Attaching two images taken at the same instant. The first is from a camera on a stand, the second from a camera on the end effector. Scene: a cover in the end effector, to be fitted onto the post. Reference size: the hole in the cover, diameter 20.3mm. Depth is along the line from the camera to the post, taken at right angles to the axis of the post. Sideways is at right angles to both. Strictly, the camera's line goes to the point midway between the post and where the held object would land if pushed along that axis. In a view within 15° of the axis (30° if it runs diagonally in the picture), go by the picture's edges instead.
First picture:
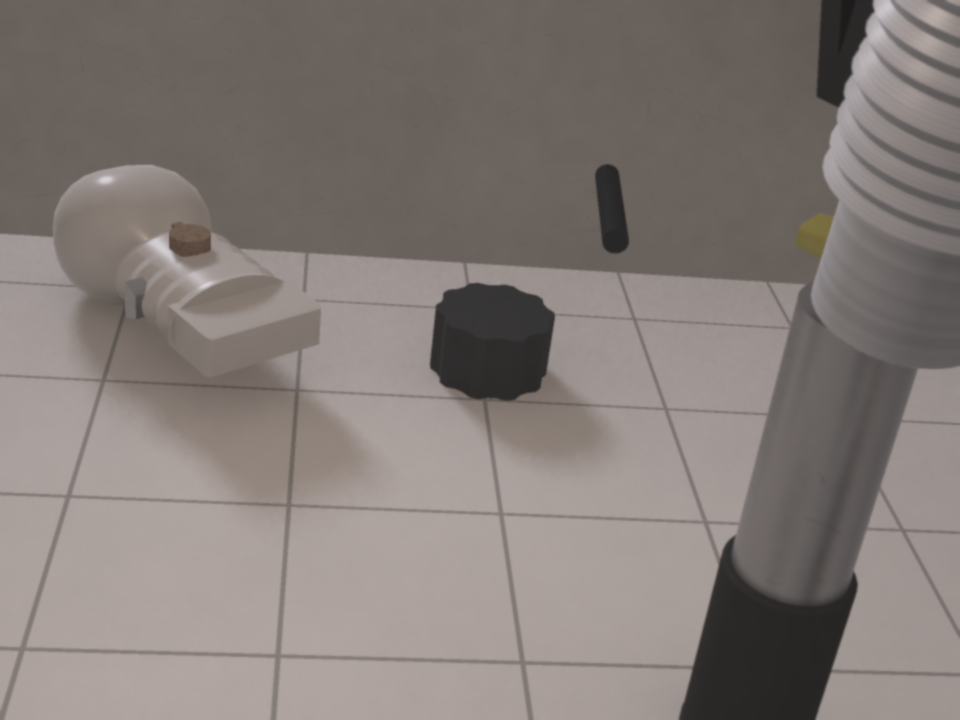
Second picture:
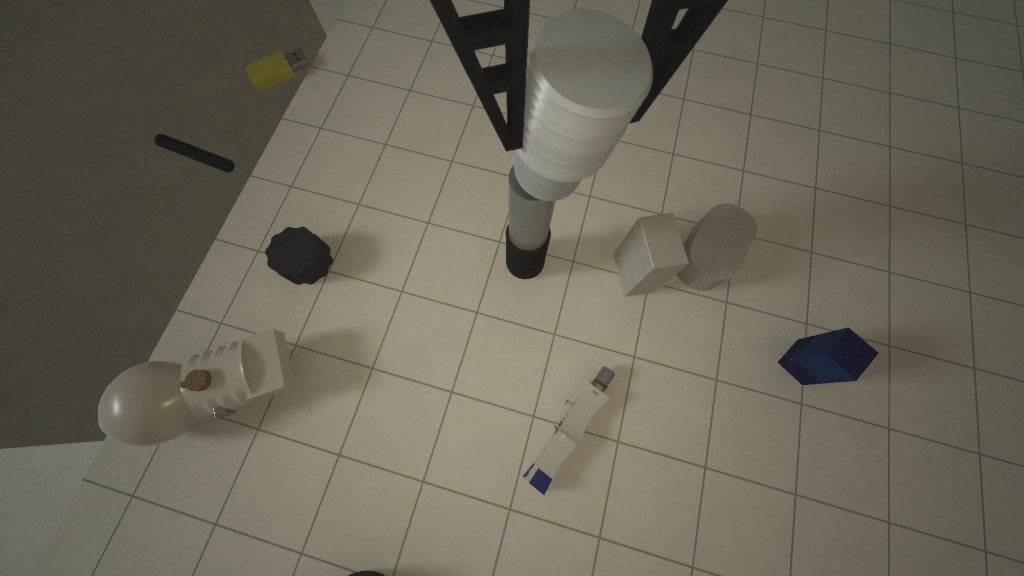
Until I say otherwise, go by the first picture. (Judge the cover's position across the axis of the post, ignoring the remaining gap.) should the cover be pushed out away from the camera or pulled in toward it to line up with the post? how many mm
pushed out away from the camera, 2.2 mm
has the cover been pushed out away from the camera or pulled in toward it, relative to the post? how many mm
pulled in toward the camera, 2.2 mm
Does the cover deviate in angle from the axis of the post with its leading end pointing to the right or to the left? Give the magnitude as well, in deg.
2° left
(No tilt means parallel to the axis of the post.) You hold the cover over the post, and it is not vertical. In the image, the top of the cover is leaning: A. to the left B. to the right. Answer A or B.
B
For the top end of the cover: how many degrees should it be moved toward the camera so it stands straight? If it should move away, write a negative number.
-7°
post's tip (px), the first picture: [864, 309]
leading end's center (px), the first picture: [899, 314]
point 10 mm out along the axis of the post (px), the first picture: [882, 246]
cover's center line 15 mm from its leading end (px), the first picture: [932, 223]
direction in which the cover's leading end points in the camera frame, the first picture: [-0.10, 0.78, 0.62]
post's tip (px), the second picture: [534, 177]
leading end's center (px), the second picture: [547, 170]
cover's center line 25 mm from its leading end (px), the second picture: [565, 126]
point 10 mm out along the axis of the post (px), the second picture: [536, 161]
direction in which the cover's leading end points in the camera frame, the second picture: [-0.13, 0.24, 0.96]
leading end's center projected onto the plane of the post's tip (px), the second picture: [547, 172]
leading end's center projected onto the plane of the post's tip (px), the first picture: [896, 325]
